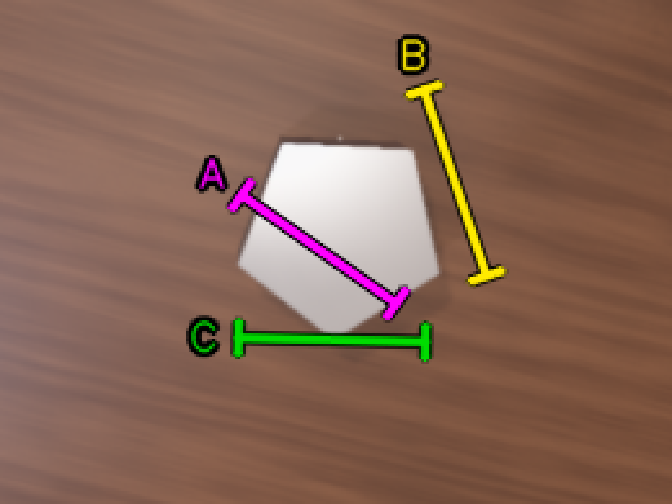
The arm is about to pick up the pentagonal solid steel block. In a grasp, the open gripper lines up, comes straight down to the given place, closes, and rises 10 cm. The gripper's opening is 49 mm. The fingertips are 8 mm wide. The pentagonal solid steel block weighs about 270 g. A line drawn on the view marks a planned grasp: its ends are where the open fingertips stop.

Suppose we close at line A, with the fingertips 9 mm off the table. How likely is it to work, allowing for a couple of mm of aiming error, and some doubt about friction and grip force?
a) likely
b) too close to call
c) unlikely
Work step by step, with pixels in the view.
Open fingertips: [241, 195] and [396, 303]
Way in: clear.
The fingers overlap it by 13 mm from their tips.
Width at the pads: 41 mm
Once gripped, the pads press on it about 20° from head-on.
Weight: about 270 g
Center of mass: [337, 228], 7 mm horizontally from the middle of where it's gripped
The pads can hold that.
Answer: a
